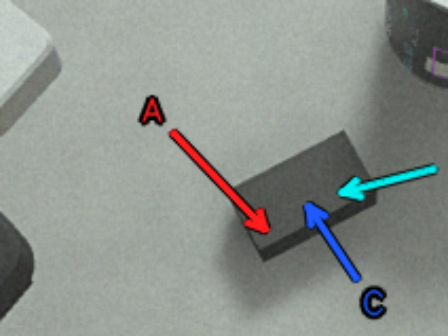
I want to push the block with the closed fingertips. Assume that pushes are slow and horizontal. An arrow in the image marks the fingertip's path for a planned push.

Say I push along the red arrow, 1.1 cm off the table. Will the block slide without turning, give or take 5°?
No.
